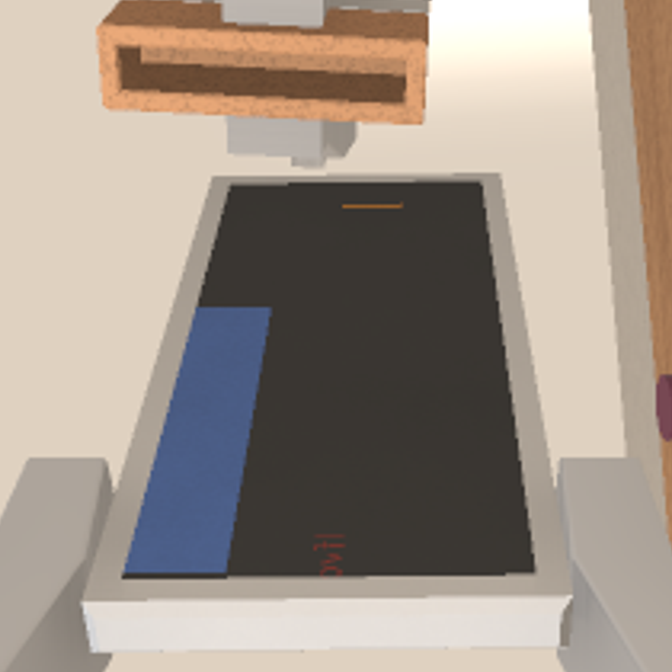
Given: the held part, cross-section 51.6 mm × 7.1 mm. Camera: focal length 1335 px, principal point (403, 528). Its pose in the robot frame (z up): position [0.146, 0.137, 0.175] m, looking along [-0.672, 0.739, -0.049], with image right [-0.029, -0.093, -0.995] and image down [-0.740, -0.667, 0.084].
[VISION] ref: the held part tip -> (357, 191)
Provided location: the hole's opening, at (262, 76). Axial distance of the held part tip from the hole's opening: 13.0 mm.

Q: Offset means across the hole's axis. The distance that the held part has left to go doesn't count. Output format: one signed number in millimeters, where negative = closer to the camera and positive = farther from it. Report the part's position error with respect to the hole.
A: 10.8
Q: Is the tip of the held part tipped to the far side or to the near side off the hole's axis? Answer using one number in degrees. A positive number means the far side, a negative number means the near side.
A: -1
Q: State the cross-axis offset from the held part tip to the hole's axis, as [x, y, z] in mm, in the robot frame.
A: [17.0, 4.4, 16.9]
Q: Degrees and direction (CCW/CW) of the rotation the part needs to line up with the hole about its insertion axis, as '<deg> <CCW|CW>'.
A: 3 CW
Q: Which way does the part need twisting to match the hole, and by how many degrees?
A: Clockwise, 3°
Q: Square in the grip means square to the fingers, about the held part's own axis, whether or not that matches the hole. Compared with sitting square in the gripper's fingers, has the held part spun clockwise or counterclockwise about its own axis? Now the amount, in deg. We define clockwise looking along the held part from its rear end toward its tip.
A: Counterclockwise, 1 degree
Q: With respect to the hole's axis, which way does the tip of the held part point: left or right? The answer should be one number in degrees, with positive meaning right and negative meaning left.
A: -2
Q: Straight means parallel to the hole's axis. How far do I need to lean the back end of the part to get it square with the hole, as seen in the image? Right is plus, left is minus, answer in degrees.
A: -2°
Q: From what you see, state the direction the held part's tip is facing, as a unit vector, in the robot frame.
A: [-0.12, 0.99, -0.09]
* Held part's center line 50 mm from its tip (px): (349, 315)
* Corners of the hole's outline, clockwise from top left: (117, 46), (406, 61), (404, 105), (120, 90)
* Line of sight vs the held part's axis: 21 degrees
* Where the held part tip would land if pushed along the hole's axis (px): (361, 166)
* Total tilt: 2 degrees
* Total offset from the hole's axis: 0.0244 m
